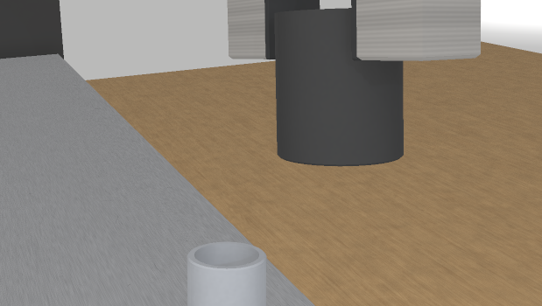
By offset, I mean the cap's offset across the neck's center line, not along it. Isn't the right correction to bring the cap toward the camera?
No
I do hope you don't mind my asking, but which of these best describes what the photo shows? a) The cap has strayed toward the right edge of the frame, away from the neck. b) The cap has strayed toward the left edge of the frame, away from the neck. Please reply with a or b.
a
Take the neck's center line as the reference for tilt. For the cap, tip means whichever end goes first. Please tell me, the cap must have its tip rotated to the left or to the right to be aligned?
To the left.
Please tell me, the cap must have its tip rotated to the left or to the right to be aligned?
To the left.
